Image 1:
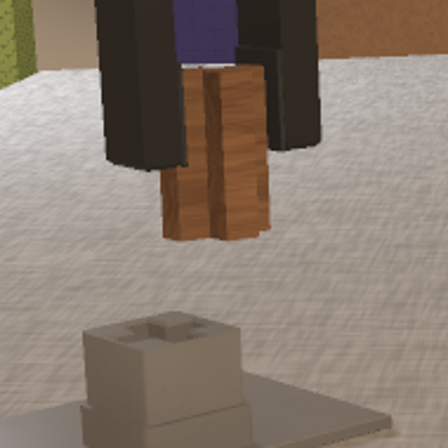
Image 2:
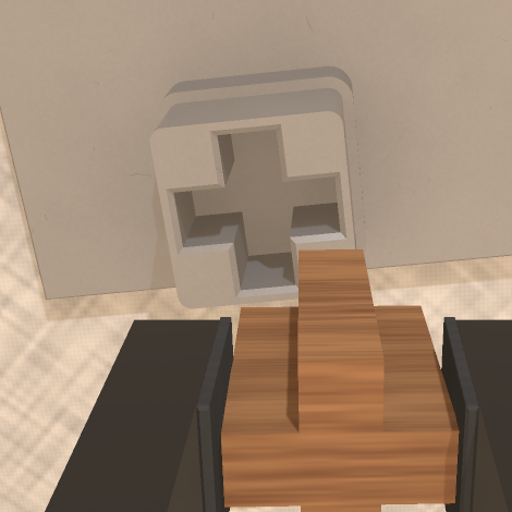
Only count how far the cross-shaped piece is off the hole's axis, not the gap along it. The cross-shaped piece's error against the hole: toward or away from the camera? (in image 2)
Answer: Away

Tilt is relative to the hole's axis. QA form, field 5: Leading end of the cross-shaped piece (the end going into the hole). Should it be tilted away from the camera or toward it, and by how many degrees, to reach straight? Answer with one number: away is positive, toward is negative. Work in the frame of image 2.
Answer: -2.6°

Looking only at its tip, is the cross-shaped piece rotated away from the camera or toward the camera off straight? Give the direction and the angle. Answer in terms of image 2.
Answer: Away from the camera, 2.6°

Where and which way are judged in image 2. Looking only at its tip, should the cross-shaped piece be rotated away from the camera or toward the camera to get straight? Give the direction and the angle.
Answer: Toward the camera, 2.6°

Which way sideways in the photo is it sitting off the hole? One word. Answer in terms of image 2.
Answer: right

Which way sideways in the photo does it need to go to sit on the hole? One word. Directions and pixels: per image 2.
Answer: left

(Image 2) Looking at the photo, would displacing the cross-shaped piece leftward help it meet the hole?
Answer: Yes

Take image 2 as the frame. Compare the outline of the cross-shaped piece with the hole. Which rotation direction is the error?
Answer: Clockwise
